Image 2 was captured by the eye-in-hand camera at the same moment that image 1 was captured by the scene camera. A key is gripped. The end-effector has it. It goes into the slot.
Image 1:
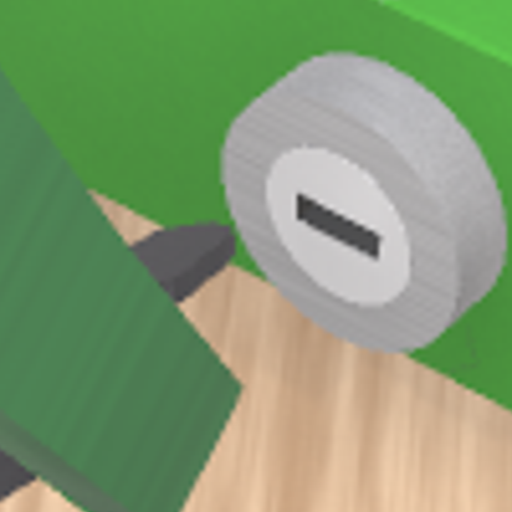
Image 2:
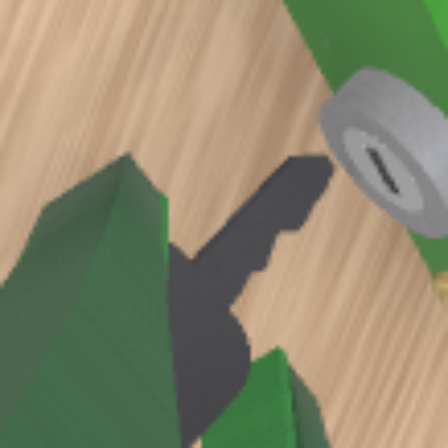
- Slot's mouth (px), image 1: (338, 226)
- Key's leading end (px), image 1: (223, 237)
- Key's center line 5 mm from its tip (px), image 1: (178, 263)
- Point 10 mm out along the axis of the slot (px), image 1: (252, 298)
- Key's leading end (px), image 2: (325, 161)
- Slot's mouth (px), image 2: (383, 170)
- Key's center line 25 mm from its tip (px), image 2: (187, 310)
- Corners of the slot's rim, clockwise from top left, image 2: (363, 144), (377, 150), (401, 196), (388, 190)
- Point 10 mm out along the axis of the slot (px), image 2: (323, 226)
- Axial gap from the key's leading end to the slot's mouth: 5.4 mm
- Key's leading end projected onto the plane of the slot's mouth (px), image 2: (358, 130)
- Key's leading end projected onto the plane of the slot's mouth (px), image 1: (270, 199)

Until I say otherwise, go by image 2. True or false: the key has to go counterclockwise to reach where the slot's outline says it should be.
False.

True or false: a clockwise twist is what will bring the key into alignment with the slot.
True

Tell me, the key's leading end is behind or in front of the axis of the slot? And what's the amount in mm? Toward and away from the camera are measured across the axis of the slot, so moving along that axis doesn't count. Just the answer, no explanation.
In front, 3.2 mm

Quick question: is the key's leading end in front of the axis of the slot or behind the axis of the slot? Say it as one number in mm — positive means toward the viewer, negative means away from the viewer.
3.2

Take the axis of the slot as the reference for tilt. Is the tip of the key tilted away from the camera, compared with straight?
Yes

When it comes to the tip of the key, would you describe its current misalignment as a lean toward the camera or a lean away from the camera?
Away

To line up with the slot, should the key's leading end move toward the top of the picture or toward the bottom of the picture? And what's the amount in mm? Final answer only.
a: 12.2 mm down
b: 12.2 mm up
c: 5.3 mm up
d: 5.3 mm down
d

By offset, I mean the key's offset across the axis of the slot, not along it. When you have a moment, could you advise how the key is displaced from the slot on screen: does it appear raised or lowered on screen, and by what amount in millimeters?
Raised, 5.3 mm

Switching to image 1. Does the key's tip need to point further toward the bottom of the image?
No
